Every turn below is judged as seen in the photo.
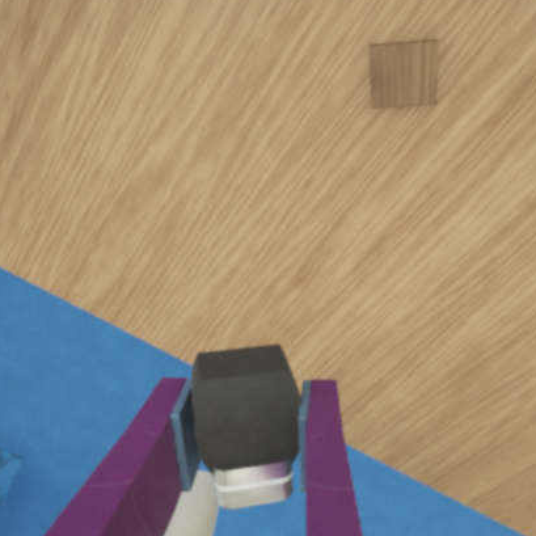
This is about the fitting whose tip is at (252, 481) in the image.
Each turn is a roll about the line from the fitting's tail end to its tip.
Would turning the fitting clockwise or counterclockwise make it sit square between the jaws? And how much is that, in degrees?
15 degrees clockwise
